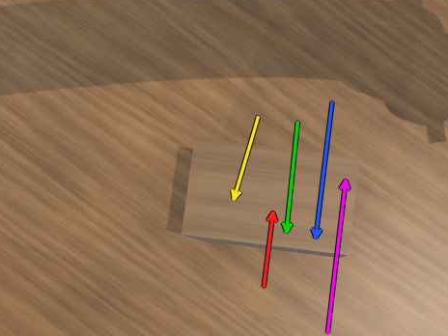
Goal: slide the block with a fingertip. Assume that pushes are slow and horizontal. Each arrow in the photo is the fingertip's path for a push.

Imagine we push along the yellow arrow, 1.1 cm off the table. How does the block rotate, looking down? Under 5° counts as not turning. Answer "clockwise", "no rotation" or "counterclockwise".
counterclockwise

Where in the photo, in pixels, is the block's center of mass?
[272, 202]

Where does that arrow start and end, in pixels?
From [258, 117] to [234, 198]
